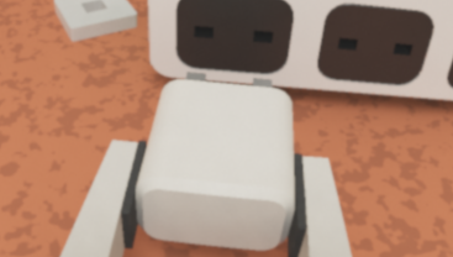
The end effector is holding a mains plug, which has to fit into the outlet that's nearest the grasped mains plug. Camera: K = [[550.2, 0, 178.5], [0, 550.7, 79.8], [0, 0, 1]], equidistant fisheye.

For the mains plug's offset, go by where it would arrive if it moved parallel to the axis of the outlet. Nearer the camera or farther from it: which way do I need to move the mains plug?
Nearer the camera.
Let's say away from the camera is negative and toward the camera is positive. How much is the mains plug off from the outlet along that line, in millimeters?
-2.2 mm
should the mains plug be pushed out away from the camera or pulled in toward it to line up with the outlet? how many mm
pulled in toward the camera, 2.2 mm
